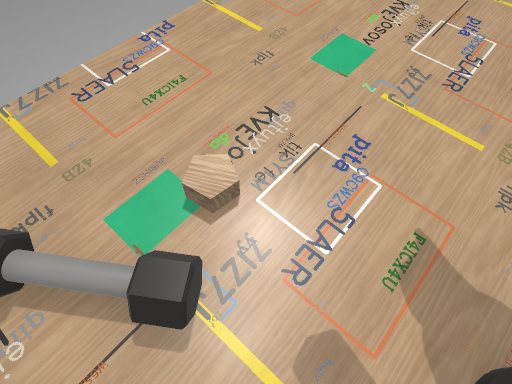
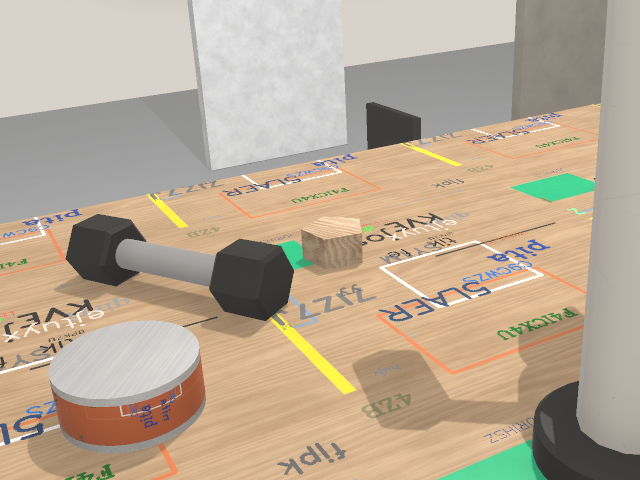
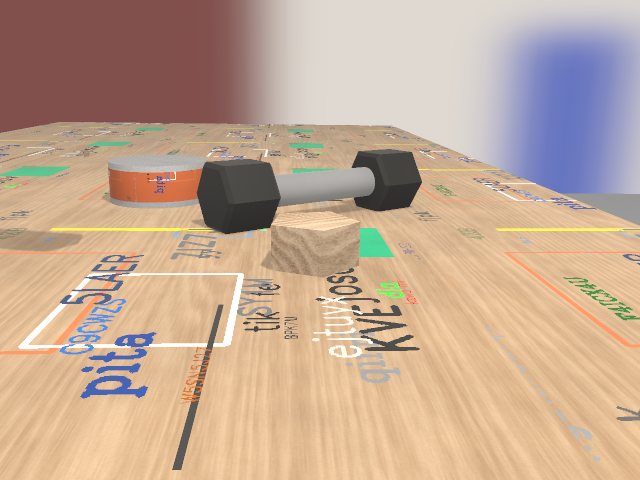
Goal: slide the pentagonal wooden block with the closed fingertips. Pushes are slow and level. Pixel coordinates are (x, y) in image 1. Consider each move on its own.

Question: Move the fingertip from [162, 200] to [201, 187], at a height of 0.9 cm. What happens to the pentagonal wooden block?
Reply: It slides along with almost no turn.

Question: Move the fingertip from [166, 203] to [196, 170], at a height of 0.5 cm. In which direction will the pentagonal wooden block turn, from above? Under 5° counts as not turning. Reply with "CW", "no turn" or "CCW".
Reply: CW

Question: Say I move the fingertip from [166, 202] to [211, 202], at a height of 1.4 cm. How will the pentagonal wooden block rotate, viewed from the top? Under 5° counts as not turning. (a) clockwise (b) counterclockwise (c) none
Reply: b

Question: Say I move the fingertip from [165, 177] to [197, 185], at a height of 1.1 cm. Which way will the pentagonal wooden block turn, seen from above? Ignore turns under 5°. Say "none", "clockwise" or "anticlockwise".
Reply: anticlockwise

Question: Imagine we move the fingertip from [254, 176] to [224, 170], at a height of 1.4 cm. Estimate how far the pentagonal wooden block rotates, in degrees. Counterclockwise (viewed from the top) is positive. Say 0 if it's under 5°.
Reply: 18

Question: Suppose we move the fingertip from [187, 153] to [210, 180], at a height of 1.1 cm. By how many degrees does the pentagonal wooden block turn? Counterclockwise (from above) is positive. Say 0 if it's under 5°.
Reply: 0

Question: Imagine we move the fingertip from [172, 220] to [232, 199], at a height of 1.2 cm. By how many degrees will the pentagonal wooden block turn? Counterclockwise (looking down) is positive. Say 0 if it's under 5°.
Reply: 38

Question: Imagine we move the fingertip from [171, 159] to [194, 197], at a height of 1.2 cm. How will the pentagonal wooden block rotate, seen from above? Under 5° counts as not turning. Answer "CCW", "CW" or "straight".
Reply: CCW

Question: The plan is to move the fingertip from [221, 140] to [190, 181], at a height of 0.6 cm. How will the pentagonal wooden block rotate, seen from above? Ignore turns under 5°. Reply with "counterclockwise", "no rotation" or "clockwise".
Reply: counterclockwise
